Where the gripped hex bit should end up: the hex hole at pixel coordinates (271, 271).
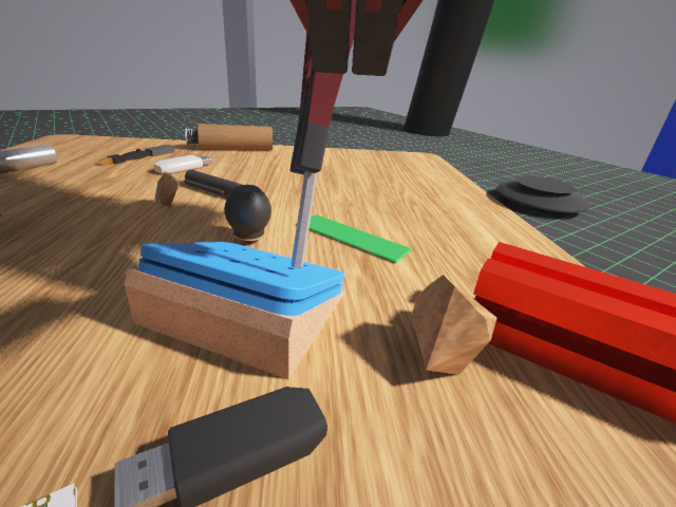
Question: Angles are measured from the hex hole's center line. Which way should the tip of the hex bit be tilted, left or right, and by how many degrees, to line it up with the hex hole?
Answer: Left, 3 degrees
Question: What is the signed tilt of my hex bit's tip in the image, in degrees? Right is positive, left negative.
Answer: 3°
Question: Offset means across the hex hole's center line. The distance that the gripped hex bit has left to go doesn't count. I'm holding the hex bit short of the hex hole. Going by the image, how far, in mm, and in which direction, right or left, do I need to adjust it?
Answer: 8.6 mm, left
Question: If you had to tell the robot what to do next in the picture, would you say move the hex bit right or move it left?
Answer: I'd say move it left.
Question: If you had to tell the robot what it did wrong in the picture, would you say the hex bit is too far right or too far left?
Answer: I'd say it's too far right.
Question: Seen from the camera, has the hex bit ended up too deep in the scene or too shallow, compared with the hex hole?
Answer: Too shallow
